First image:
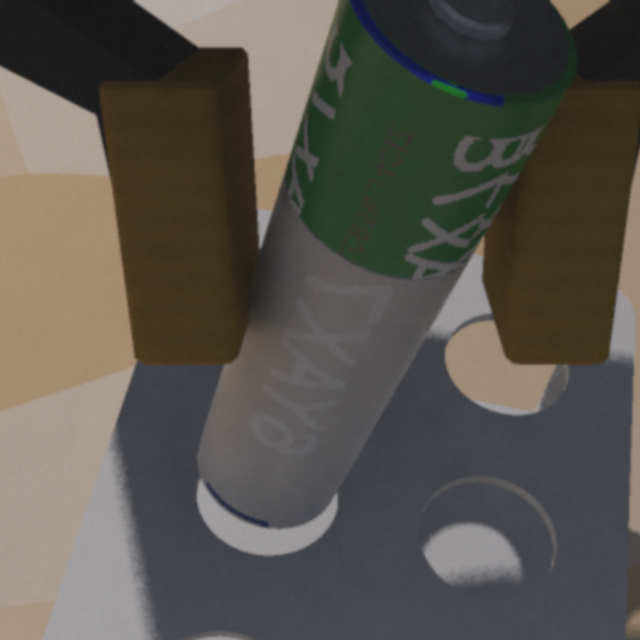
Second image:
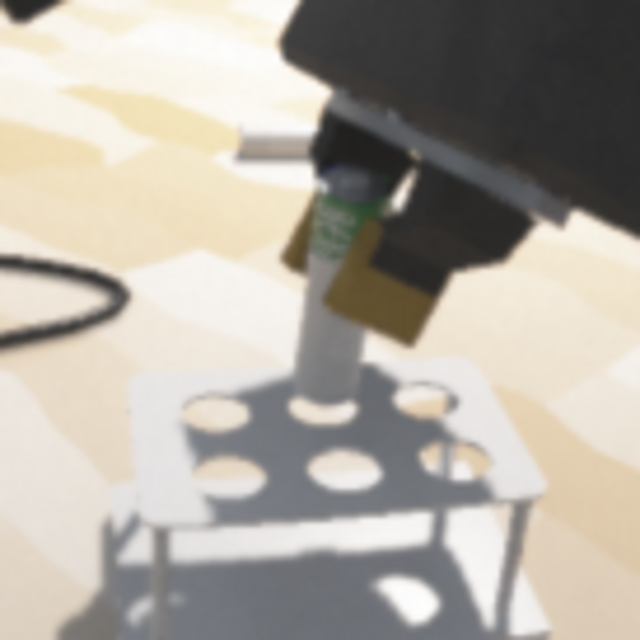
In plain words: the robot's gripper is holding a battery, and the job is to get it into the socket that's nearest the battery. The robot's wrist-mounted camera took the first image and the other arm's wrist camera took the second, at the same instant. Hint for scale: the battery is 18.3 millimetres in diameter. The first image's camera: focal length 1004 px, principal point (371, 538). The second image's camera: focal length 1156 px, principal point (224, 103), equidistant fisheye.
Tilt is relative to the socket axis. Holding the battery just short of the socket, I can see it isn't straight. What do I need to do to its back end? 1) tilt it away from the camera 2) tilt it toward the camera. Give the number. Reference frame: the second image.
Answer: 1

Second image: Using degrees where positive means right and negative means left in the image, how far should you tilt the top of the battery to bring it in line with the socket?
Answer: -4°

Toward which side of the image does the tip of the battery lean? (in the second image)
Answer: Left

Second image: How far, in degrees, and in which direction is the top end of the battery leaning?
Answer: 4° to the right
